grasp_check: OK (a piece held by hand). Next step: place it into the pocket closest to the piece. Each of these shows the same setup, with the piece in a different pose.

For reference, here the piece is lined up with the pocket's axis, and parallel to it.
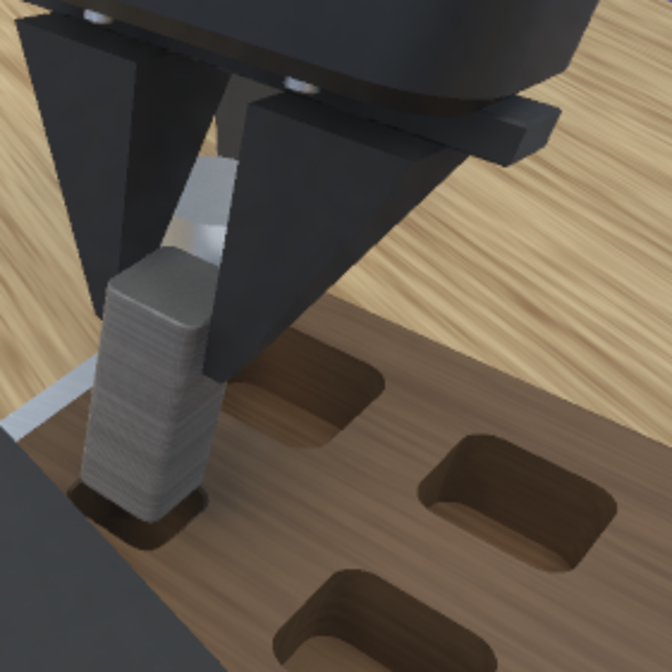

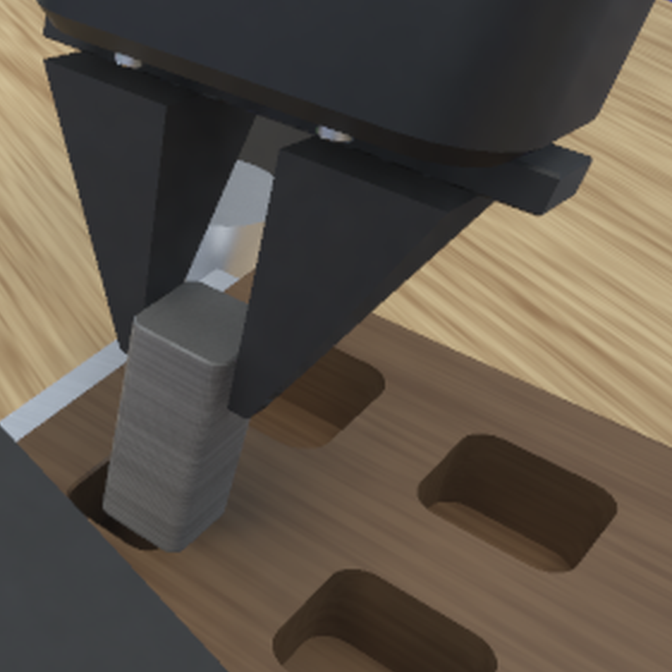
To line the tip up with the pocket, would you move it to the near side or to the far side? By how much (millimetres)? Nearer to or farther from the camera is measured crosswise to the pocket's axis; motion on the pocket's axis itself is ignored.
1.8 mm to the far side
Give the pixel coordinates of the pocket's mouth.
(137, 497)

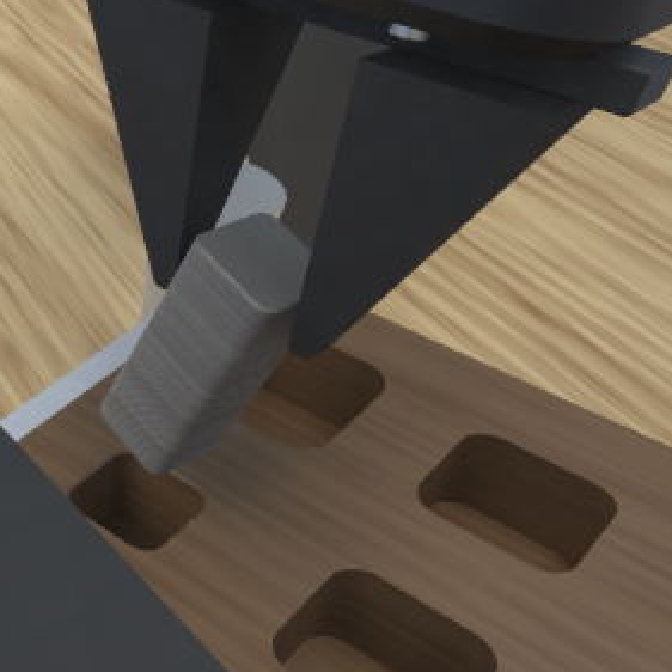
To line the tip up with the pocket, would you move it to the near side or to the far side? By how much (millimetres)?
6.5 mm to the near side
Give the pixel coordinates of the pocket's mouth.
(137, 497)

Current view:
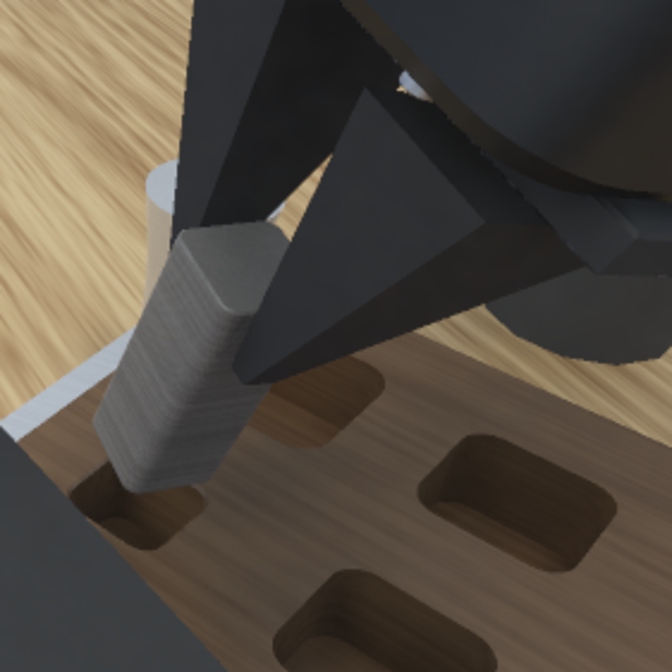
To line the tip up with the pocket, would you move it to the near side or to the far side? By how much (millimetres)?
6.0 mm to the far side
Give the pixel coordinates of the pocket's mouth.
(137, 497)
